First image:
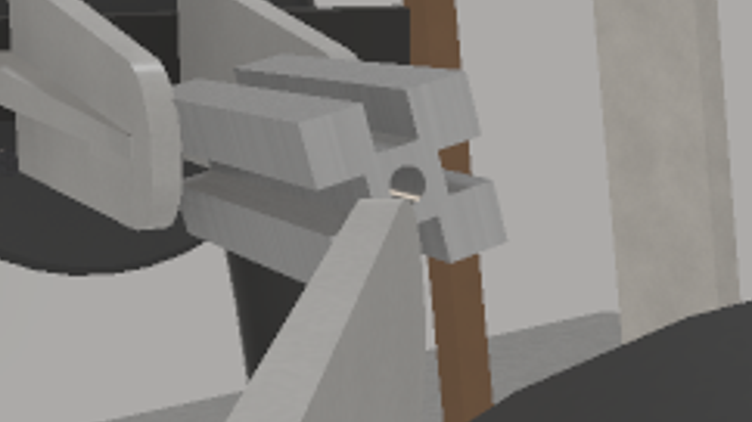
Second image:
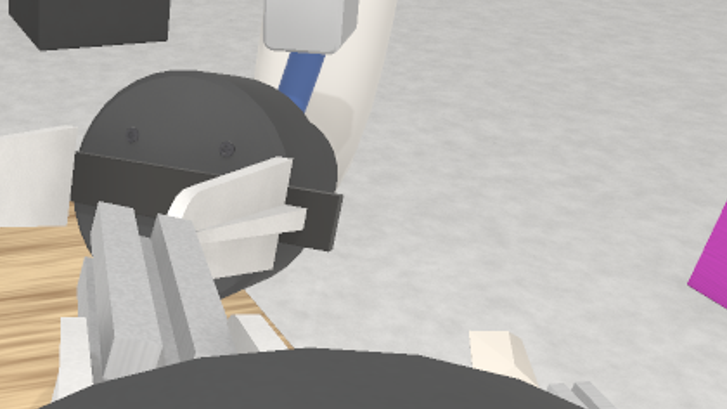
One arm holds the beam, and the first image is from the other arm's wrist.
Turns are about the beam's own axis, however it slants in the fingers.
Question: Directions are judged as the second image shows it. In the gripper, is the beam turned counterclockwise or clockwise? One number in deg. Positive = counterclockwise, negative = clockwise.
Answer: -13.2
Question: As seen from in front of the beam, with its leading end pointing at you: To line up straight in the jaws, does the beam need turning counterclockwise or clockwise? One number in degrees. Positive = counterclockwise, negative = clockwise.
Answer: -13.2
